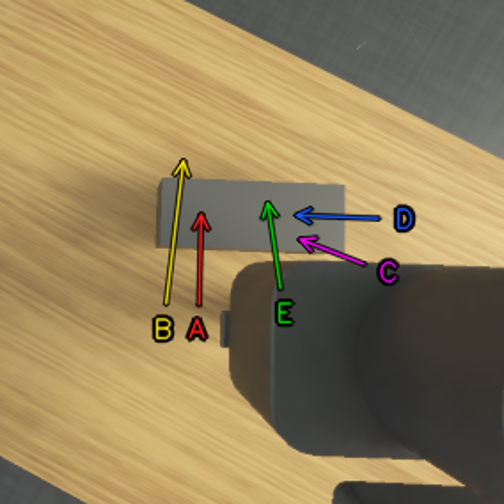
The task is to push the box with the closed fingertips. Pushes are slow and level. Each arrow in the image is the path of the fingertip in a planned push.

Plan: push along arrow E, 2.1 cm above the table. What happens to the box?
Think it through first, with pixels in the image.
The push goes from [280, 288] to [267, 203].
In the image, it goes mostly up.
The center of mass is at [244, 218].
The push's line passes right of the center of mass.
Pushing up, right of the center of mass, turns it counterclockwise.
Answer: It slides, and turns counterclockwise by about 30° (seen from above).
